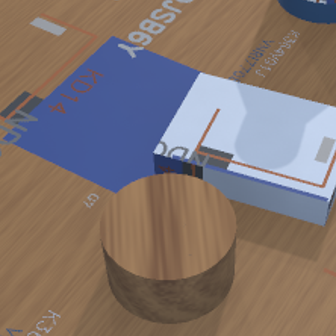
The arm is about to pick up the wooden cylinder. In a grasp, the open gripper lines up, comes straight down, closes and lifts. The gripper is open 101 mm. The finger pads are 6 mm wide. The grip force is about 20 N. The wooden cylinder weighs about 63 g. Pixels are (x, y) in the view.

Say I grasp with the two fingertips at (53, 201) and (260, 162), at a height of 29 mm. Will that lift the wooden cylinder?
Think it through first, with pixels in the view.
Way in: clear.
The fingers overlap it by 6 mm from their tips.
They only catch its edge, so the first finger pushes it aside.
Answer: No
